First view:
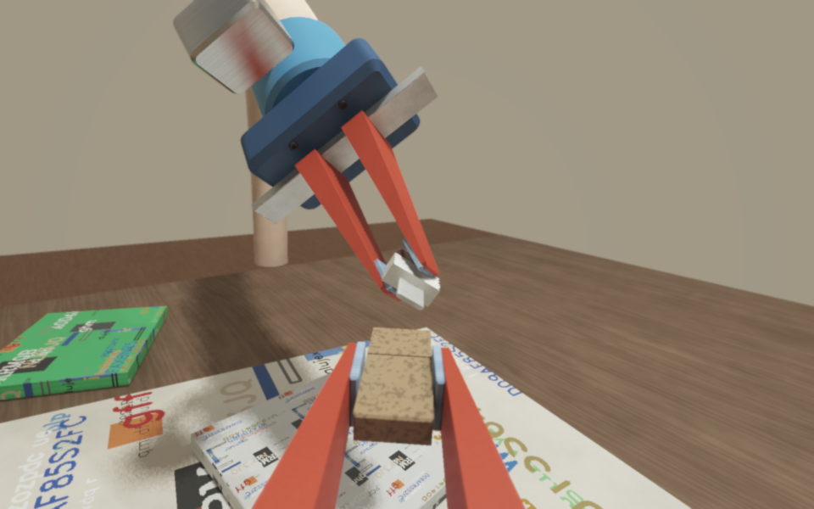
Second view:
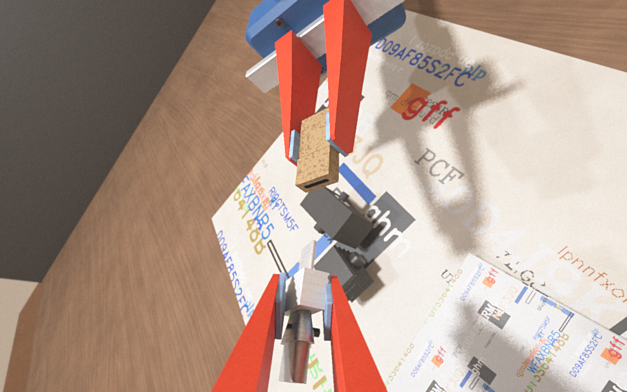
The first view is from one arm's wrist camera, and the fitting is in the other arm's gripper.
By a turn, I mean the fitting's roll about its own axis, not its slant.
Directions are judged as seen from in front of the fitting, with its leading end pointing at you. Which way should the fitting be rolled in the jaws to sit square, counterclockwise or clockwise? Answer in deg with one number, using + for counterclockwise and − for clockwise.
-21
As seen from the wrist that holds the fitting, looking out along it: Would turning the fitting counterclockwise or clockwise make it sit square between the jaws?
Counterclockwise
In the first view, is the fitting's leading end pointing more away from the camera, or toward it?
Toward
